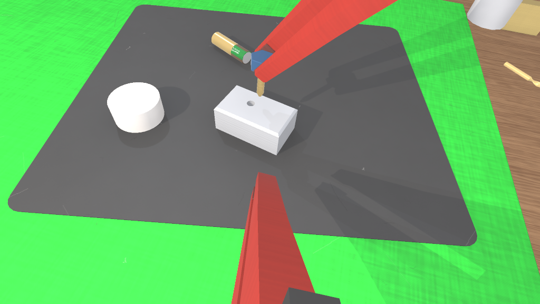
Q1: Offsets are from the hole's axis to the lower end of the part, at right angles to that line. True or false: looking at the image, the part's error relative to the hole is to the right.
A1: True

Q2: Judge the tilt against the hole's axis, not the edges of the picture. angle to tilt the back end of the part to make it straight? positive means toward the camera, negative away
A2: +3°

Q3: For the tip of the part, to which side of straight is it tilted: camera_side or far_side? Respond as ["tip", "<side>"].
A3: ["tip", "camera_side"]
